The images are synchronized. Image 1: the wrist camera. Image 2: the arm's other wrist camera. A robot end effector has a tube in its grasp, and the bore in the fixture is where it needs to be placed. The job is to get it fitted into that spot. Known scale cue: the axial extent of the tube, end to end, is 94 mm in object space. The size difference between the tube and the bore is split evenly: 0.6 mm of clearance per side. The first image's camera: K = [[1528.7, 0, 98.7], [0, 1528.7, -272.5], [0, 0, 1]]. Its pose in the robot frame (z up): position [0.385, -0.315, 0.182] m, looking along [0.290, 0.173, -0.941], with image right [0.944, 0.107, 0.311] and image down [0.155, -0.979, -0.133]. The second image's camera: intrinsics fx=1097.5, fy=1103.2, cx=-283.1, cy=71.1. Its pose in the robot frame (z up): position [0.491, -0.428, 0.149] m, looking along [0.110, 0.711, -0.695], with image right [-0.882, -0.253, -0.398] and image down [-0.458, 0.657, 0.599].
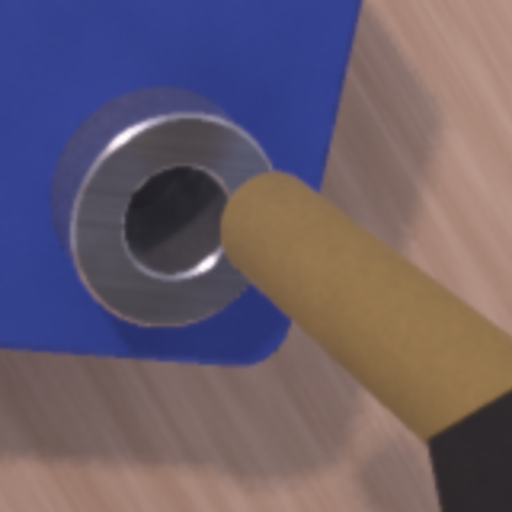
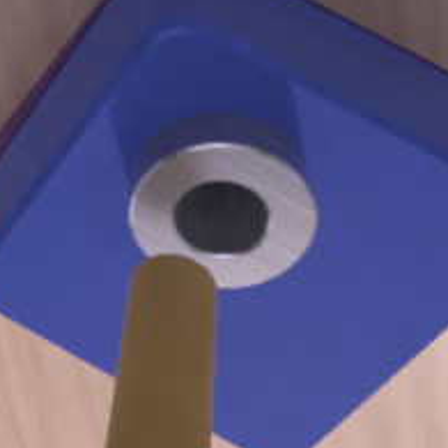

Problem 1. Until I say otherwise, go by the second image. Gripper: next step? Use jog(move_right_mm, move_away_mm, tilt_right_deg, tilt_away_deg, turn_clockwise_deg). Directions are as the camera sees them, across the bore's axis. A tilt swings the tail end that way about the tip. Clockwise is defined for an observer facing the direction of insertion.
jog(5.9, -1.8, 5, 0, 0)
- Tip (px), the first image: [269, 224]
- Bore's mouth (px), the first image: [178, 222]
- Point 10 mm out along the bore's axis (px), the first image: [214, 267]
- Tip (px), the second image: [173, 287]
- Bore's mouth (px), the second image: [220, 220]
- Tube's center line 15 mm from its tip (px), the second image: [165, 371]
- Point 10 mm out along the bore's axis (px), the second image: [226, 267]
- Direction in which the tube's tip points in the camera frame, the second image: [0.39, -0.43, 0.81]
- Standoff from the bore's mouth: 11 mm
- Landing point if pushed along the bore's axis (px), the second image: [170, 233]
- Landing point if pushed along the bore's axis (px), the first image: [224, 175]
